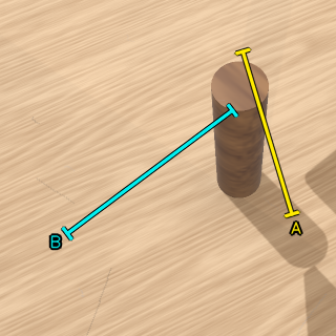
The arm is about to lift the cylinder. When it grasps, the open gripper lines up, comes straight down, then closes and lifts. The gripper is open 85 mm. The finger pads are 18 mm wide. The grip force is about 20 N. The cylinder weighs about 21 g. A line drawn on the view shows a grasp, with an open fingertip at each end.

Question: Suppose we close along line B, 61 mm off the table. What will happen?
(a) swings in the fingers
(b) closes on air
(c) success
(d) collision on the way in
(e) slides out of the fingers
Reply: d
